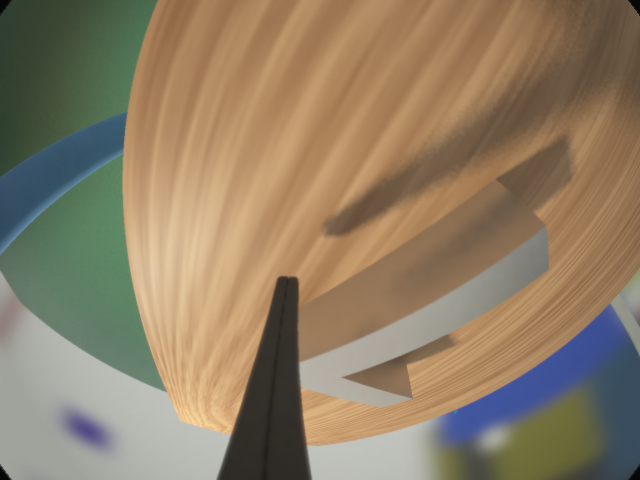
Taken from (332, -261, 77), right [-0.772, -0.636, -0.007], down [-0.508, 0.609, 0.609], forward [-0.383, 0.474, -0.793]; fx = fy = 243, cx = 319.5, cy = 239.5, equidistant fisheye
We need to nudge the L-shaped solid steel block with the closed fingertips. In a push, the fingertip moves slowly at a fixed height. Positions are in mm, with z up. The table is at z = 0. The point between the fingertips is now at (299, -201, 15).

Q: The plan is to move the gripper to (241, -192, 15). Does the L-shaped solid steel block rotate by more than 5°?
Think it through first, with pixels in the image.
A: The push goes from (288, 281) to (372, 337).
In the image, it goes mostly right.
The center of mass is at (377, 343).
The push's line passes through the center of mass.
Pushing right, through the center of mass, slides it with almost no turn.
Answer: No.

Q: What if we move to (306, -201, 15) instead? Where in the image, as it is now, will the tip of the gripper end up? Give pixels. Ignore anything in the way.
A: (271, 271)

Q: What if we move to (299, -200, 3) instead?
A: (290, 261)
